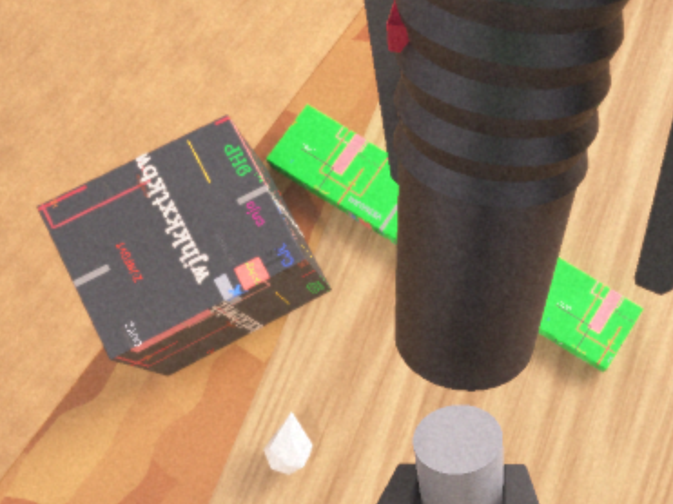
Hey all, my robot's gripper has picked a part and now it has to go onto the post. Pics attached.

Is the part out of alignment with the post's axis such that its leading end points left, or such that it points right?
Left
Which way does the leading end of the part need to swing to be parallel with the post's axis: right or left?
Right
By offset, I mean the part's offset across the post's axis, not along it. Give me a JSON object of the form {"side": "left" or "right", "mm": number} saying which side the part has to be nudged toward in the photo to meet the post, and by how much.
{"side": "left", "mm": 1.6}
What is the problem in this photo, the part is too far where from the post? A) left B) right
B
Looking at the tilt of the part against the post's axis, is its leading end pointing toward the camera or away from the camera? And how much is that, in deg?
Away, 7°
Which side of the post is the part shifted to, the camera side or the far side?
The far side, 1.9 mm.
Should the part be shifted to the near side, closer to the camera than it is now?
Yes
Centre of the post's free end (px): (457, 437)
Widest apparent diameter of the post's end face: 90 px
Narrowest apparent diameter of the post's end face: 69 px
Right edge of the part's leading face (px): (533, 338)
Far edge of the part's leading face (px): (462, 288)
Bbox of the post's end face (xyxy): [412, 405, 502, 473]
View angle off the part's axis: 42°
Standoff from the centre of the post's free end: 14.6 mm
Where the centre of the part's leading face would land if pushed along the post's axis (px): (470, 425)
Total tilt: 11°
